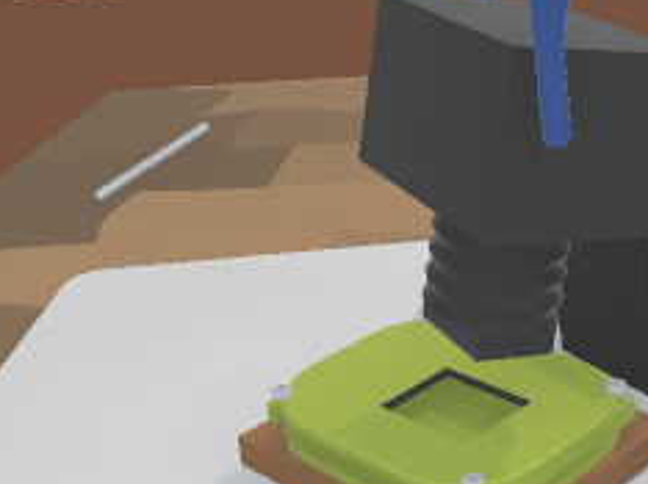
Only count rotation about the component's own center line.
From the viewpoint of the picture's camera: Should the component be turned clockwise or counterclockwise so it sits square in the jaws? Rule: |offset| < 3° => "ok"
clockwise
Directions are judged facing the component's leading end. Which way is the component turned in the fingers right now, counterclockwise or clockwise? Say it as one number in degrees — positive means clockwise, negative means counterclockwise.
18
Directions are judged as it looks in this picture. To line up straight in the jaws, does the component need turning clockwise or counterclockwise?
clockwise
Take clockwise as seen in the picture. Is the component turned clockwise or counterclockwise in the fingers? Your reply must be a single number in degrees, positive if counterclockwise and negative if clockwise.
18
